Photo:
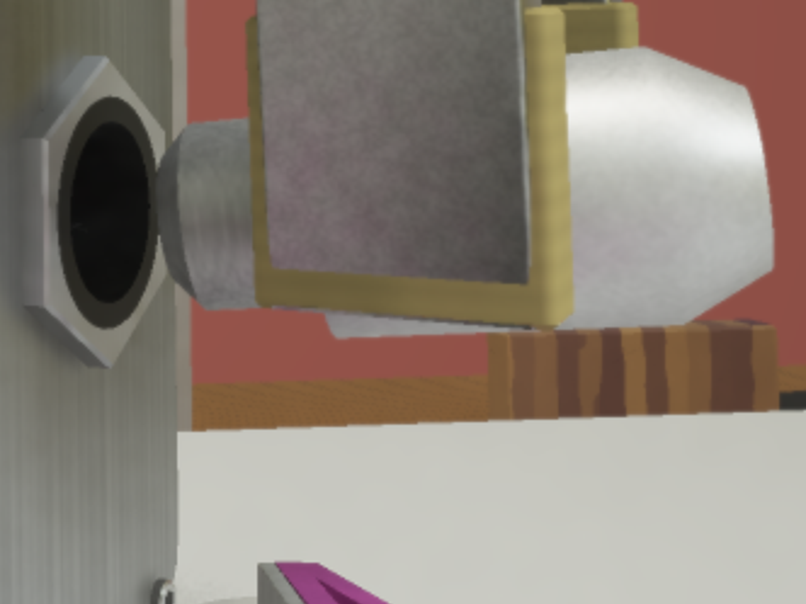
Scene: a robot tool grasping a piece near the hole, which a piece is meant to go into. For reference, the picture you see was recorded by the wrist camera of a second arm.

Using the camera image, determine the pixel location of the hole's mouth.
(111, 211)
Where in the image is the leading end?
(172, 217)
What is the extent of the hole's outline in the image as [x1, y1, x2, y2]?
[69, 121, 149, 303]
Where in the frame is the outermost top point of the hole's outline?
(113, 121)
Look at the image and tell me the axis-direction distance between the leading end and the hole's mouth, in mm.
7
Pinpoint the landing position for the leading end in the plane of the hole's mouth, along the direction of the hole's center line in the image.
(100, 214)
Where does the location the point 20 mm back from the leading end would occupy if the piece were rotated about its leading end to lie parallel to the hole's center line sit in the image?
(385, 228)
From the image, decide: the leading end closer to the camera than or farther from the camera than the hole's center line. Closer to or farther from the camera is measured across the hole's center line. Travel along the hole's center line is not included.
Closer
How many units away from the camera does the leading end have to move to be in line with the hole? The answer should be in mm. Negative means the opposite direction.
2
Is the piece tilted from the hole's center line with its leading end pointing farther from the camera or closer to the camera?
Closer
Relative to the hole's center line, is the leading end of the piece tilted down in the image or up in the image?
Down
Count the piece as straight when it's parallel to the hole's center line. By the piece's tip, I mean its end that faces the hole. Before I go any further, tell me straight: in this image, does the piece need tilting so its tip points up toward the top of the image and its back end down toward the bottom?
Yes
